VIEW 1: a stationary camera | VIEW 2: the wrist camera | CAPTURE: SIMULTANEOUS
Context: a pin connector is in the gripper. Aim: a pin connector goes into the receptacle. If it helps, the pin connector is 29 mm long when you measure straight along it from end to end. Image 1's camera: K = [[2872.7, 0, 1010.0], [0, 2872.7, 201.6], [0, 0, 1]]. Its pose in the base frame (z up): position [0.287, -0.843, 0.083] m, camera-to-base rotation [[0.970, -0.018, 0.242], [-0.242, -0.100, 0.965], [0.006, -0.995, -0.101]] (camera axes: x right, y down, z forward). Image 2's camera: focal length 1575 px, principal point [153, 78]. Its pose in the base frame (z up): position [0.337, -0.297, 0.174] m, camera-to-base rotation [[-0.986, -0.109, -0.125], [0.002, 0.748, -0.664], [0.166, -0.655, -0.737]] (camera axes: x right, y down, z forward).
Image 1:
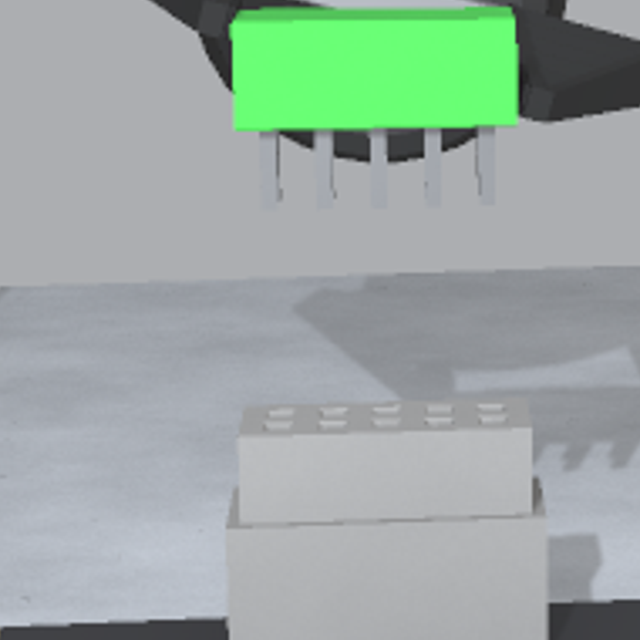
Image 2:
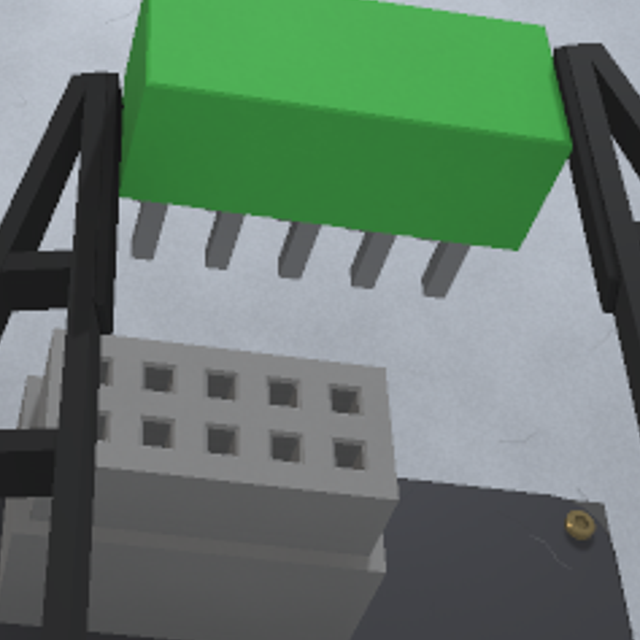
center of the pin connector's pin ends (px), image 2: [287, 241]
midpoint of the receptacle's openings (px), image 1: [386, 416]
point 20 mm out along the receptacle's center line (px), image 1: [384, 289]
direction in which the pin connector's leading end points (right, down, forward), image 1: [-0.01, 0.98, 0.17]
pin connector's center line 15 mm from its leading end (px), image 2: [321, 148]
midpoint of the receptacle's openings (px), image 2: [222, 411]
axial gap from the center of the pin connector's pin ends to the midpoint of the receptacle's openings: 33.5 mm
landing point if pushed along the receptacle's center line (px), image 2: [226, 413]
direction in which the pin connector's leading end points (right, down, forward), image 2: [-0.18, 0.71, 0.69]
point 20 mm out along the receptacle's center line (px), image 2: [256, 314]
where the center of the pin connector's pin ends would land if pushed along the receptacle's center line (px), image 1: [383, 416]
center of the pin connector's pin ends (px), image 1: [379, 202]
